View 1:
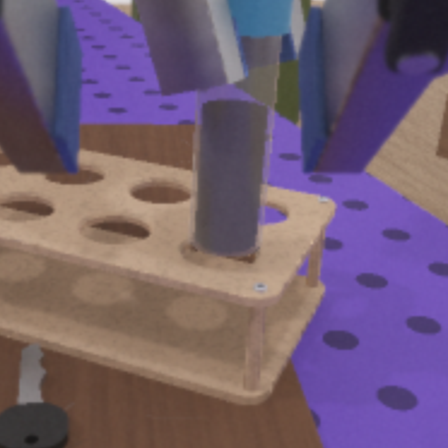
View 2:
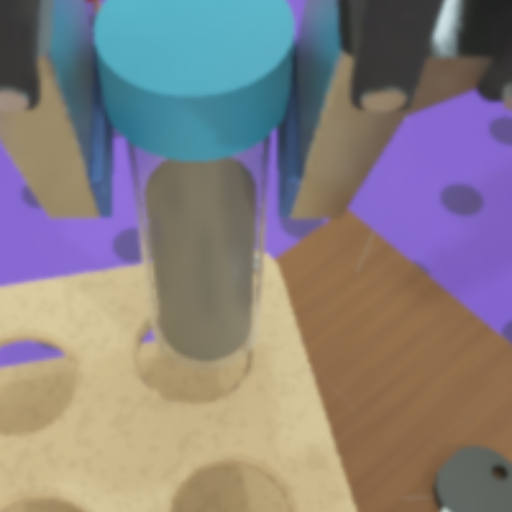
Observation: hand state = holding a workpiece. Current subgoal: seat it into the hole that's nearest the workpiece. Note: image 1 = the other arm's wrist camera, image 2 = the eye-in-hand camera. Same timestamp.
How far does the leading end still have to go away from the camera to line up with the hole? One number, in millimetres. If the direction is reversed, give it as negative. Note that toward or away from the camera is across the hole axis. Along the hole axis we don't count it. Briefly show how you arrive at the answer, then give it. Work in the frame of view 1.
View 1: leading end at (224,243), hole at (219,250)
View 2: leading end at (206,325), hole at (192,350)
Let g be the gap along the axis, d the offset away from view 1's camera, and s the offset to the right in view 1
s ≈ 1.7 mm
In view 1 it looks 2.2 mm out along the axis: 0.89 g + 0.45 d = 2.2
In view 2 it looks 2.9 mm across the axis (right is positive): -0.87 d - 0.5 s = 2.9
Solving: g = 4.7 mm, d = -4.3 mm
=> 4.3
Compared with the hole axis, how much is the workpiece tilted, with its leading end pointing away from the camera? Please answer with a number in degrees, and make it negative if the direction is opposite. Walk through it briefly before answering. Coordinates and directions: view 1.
If it were straight, the workpiece would be seen about 64° from end-on
It's seen about 66° from end-on
Its back end leans 66 - 64 = 2° away from the camera, so its leading end points towards the camera
=> -2
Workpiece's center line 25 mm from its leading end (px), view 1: (230,168)
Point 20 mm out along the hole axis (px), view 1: (223,193)
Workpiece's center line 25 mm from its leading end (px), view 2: (203,257)
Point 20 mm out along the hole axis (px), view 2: (192,299)
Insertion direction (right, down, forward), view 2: [0.00, 0.57, 0.82]
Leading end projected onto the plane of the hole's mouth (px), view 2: (205,336)
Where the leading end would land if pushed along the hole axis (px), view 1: (223,257)
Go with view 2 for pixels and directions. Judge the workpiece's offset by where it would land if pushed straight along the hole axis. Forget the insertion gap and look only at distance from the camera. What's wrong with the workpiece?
Too far from the camera.
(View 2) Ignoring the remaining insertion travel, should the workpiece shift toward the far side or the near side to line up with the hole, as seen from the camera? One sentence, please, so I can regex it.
It should shift toward the near side.
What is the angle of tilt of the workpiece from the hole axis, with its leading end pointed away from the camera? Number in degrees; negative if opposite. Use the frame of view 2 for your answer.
1
